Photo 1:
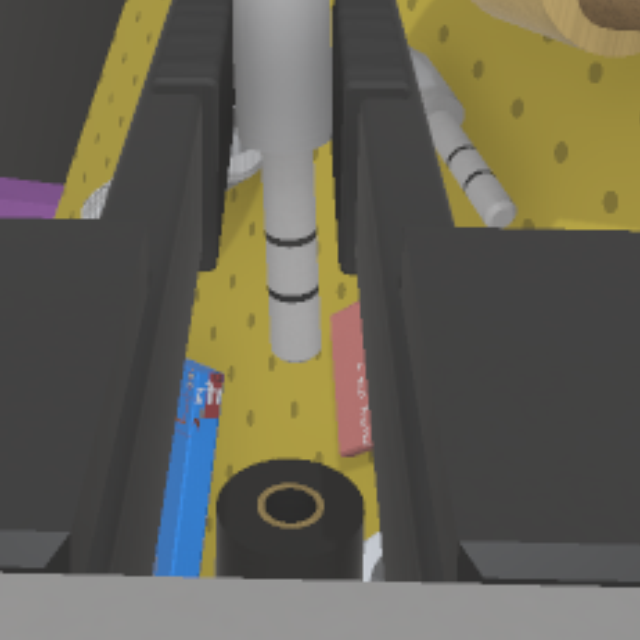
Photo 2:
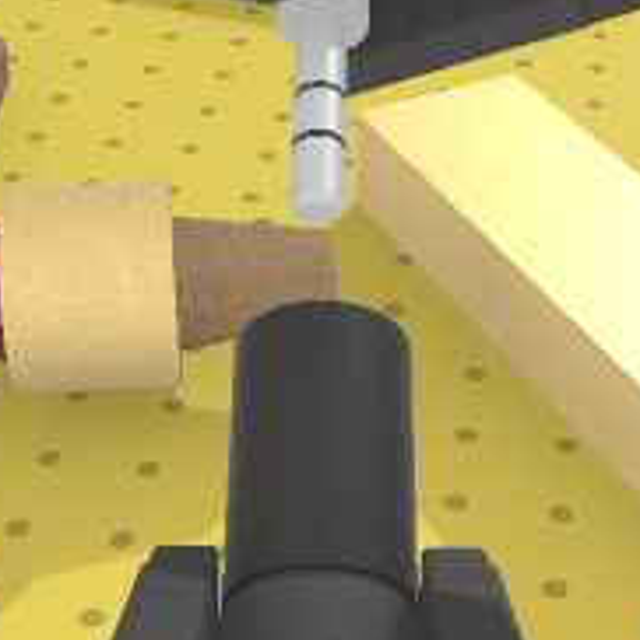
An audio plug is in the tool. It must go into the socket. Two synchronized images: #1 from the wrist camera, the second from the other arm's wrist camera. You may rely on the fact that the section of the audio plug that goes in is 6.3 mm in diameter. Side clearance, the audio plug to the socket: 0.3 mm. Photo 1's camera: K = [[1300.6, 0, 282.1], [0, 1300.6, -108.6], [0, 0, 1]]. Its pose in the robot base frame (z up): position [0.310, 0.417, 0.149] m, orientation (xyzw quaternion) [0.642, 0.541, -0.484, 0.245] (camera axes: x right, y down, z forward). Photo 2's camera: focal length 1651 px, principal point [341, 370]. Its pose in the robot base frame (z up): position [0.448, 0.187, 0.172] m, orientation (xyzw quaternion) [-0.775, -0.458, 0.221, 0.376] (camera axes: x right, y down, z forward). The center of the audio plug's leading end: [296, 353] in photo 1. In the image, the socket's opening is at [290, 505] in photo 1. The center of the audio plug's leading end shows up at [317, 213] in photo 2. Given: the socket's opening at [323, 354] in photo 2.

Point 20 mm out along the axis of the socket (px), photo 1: [293, 365]
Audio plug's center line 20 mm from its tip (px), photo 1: [289, 208]
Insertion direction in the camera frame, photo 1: [-0.02, 0.98, 0.21]
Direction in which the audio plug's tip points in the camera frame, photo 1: [0.04, 0.97, 0.24]
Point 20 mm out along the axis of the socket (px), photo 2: [325, 215]
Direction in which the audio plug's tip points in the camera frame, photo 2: [-0.01, 0.85, -0.53]
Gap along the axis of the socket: 21.0 mm
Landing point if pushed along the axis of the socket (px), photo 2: [314, 358]
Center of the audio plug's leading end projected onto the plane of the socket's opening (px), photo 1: [293, 499]
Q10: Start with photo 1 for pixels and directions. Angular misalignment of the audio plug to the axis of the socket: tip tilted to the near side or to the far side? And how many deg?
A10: 2 deg to the far side
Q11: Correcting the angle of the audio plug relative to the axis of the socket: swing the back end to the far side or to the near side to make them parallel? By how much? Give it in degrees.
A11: 2 deg to the far side
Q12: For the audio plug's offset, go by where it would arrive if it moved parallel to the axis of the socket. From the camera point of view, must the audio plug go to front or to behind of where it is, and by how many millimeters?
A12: To front, 1.1 mm
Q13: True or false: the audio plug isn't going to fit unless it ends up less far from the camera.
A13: True
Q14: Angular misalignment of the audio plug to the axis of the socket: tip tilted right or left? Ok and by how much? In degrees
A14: 3 deg right
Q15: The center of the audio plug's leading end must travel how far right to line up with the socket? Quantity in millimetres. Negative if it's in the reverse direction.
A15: -0.4
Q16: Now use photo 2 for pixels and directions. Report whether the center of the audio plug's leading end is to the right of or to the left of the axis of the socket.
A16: Left
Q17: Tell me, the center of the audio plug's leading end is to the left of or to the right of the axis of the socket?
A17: Left
